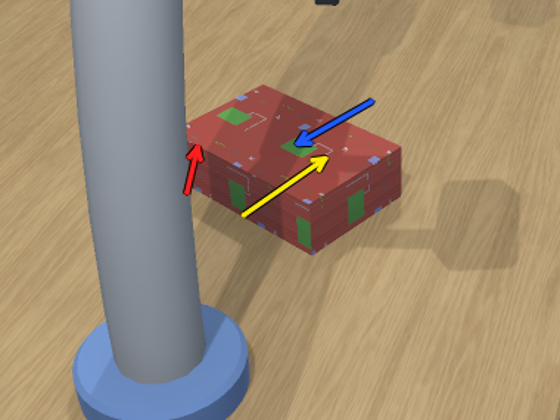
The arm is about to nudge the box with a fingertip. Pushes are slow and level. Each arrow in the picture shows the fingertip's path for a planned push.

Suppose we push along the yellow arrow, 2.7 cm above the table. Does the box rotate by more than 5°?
Yes
